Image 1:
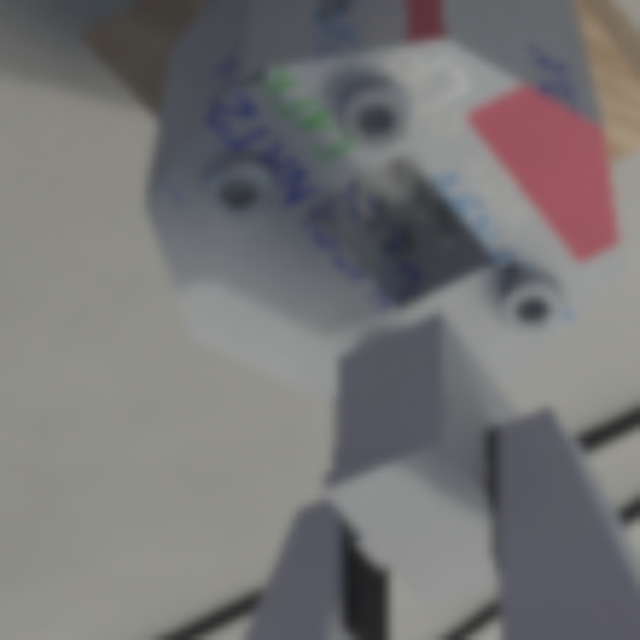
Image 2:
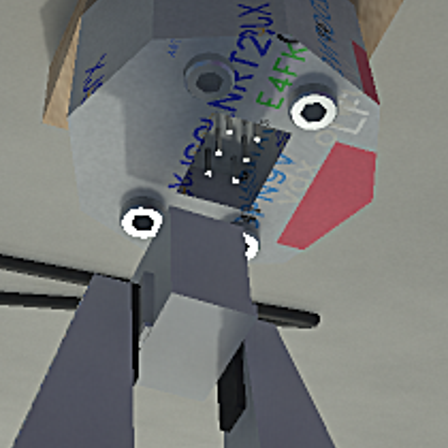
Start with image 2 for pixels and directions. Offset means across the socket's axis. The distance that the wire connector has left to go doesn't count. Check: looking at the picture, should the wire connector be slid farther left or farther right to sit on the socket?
Farther right
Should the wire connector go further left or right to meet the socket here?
right
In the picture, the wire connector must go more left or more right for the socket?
More right
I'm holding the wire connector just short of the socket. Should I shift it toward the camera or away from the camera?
I should shift it toward the camera.
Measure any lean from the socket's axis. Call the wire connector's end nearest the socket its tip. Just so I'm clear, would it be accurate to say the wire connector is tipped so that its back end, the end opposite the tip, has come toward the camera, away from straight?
Yes
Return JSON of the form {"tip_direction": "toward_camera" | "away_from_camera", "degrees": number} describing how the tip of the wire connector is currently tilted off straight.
{"tip_direction": "away_from_camera", "degrees": 3}
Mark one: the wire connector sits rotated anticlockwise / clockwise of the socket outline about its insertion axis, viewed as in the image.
clockwise
